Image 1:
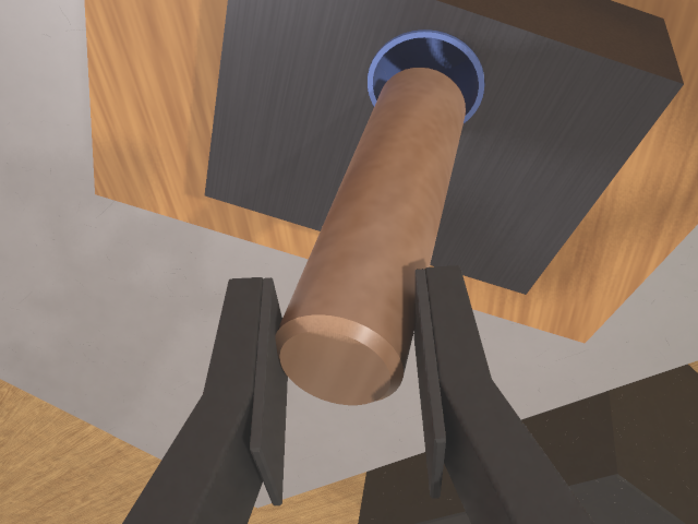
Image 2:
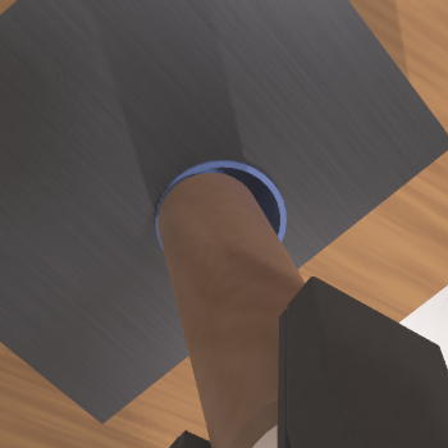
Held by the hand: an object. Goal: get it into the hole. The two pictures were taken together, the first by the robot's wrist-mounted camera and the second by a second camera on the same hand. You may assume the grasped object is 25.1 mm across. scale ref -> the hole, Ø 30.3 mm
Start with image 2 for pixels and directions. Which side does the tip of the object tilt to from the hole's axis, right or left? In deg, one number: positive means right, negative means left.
-6
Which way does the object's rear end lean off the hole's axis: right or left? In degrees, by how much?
Right, 6°
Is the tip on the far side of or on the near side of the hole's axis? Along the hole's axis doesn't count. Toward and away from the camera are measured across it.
Near side
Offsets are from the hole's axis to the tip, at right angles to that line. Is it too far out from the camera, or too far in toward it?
Too far in toward the camera, 3.1 mm.
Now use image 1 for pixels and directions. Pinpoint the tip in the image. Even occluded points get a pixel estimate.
(422, 105)
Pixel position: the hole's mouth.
(424, 86)
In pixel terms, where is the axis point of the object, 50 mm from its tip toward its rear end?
(387, 211)
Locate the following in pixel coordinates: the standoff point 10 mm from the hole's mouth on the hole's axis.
(421, 106)
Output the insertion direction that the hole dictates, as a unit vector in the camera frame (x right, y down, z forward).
[0.17, -0.72, 0.67]
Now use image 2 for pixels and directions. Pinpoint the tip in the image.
(208, 217)
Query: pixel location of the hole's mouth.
(221, 223)
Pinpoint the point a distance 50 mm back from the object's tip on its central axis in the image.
(246, 311)
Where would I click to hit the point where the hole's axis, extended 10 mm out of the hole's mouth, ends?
(224, 239)
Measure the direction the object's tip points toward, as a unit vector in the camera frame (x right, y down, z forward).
[-0.27, -0.35, 0.90]
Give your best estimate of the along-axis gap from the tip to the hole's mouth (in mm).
2.5 mm
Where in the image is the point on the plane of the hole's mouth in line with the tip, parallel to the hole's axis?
(207, 213)
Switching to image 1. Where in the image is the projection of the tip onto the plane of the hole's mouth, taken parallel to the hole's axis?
(423, 100)
